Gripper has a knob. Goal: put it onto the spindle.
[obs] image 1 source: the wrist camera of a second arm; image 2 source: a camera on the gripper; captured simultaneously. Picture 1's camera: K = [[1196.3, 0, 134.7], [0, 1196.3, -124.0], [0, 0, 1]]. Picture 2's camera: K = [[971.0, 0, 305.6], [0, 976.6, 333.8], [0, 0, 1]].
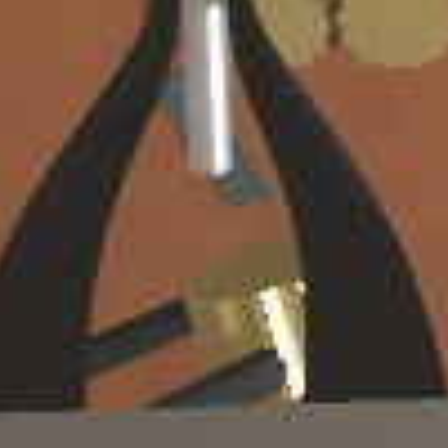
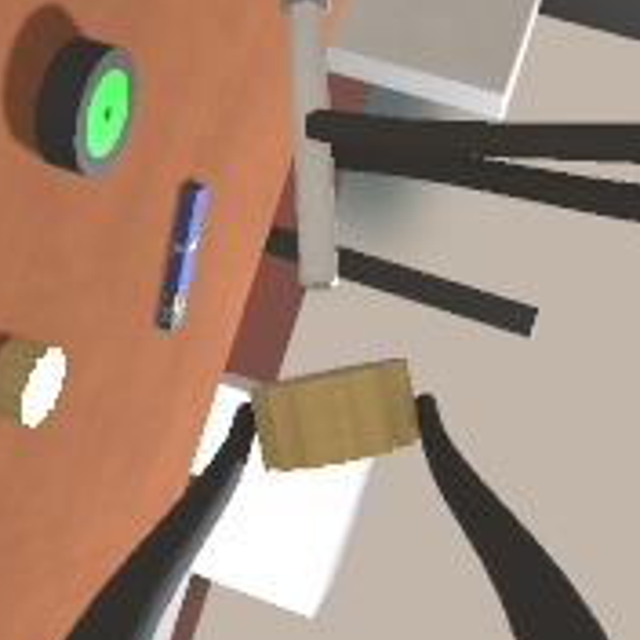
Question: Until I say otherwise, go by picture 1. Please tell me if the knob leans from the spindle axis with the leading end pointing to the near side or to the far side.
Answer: far side

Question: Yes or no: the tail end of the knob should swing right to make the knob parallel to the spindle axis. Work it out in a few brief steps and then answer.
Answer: Leading end at [273, 261]
10 mm back along its center line: [293, 324]
If it were straight, that would be at [275, 322]
The difference has a component of 17.7 px right
At about 6.52 px/mm, that's 17.7 / 6.52 = 2.7 mm
Its tail end leans asin(2.7 / 10) = 16° that way, so its leading end points left
Answer: no

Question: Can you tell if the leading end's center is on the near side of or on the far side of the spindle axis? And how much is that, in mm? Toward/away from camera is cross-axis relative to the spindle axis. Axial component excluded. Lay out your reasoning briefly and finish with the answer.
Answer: Picture 1: leading end at [273, 261], spindle at [211, 171]
Picture 2: leading end at [326, 373], spindle at [319, 286]
Let g be the gap along the axis, d the offset away from picture 1's camera, and s the offset to the right in picture 1
s ≈ 8.9 mm
In picture 1 it looks 13.7 mm out along the axis: 0.93 g - 0.38 d + 0.01 s = 13.7
In picture 2 it looks 0.5 mm across the axis (right is positive): -0.99 d - 0.15 s = 0.5
Solving: g = 13.9 mm, d = -1.9 mm
Answer: 1.9 mm to the near side
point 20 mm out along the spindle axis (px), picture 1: [217, 293]
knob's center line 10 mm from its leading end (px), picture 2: [337, 426]
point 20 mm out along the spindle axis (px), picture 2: [325, 394]
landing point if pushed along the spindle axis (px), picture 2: [323, 302]
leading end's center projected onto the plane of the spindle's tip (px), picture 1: [269, 174]
